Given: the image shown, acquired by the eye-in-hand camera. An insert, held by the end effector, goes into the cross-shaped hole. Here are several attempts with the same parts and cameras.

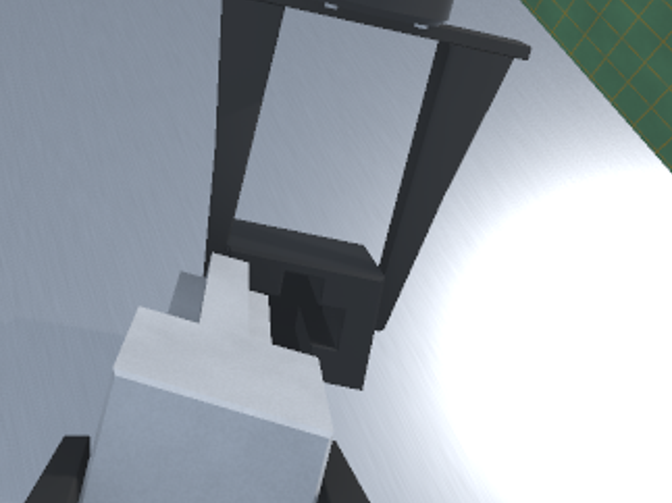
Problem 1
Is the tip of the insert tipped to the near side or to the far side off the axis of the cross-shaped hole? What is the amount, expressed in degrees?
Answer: Far side, 2°
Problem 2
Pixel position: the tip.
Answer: (219, 301)
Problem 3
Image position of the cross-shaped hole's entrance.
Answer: (295, 320)

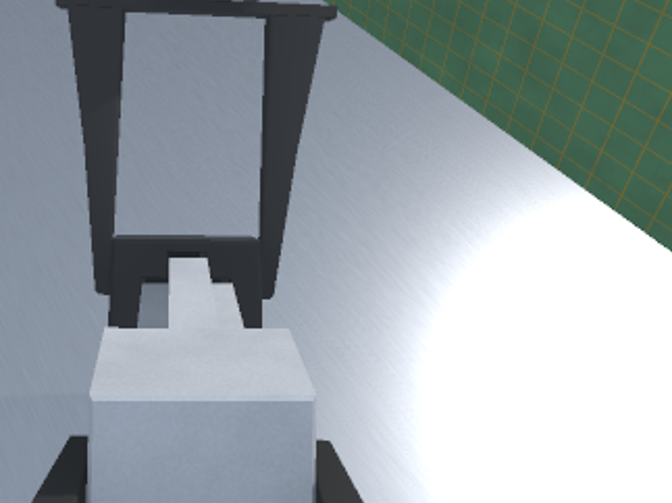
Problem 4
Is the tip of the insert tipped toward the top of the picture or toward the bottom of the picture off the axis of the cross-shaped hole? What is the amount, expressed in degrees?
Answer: Up, 12°
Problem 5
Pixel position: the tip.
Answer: (187, 303)
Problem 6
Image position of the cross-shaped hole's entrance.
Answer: (185, 299)

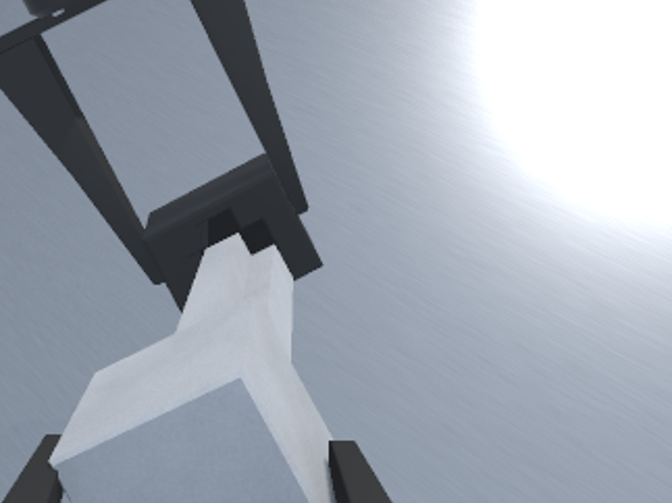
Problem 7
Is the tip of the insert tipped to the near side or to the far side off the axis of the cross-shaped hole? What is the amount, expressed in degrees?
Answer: Near side, 1°
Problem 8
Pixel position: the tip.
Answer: (243, 280)
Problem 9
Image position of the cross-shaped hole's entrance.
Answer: (233, 255)

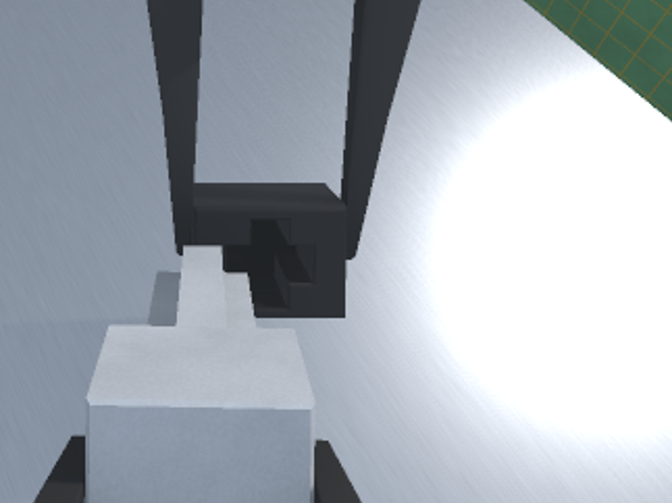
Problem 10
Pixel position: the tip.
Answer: (201, 291)
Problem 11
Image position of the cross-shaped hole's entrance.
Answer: (269, 264)

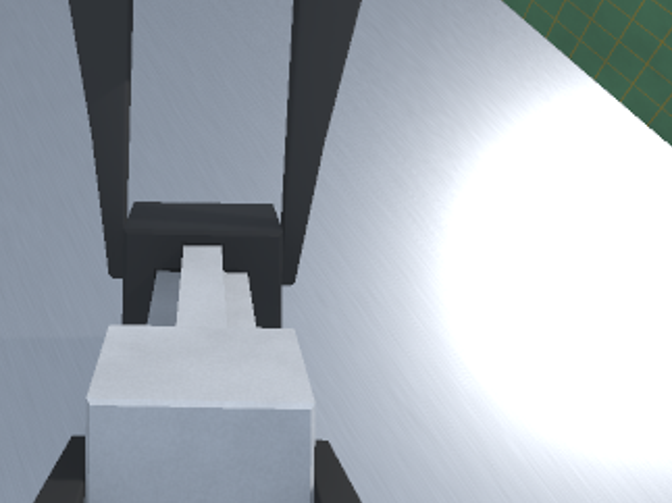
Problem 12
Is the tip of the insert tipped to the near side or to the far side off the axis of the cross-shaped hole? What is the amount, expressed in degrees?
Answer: 0°
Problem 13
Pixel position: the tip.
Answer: (201, 291)
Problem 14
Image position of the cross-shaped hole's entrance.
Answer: (201, 290)

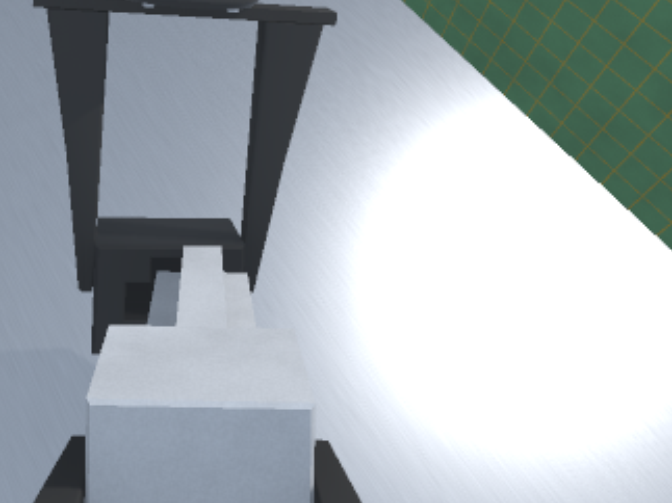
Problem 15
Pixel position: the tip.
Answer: (201, 291)
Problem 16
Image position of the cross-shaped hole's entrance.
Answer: (168, 301)

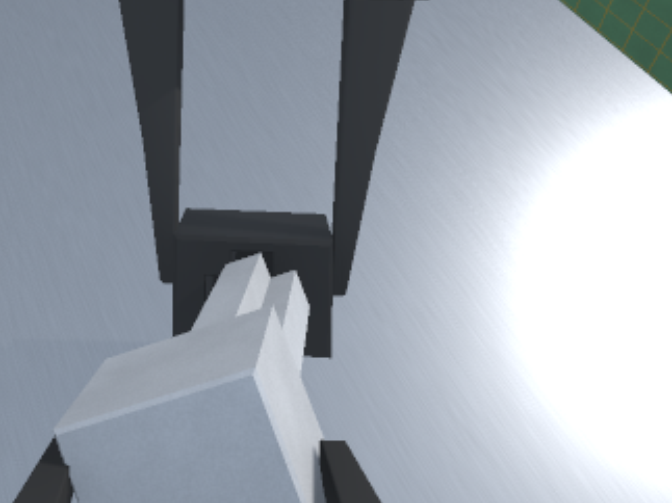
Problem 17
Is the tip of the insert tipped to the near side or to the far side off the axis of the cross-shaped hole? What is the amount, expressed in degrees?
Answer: Far side, 1°
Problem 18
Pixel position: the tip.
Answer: (259, 302)
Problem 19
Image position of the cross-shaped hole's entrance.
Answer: (251, 298)

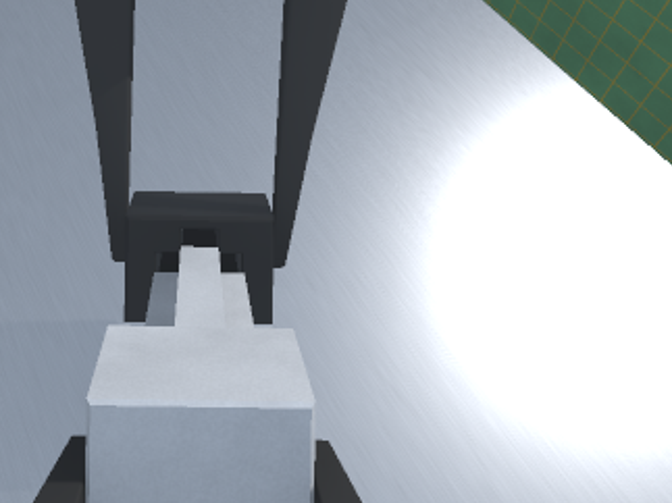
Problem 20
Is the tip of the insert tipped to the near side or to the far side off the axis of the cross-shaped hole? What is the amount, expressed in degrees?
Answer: 0°
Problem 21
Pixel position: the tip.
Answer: (199, 291)
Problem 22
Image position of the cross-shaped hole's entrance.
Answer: (198, 272)
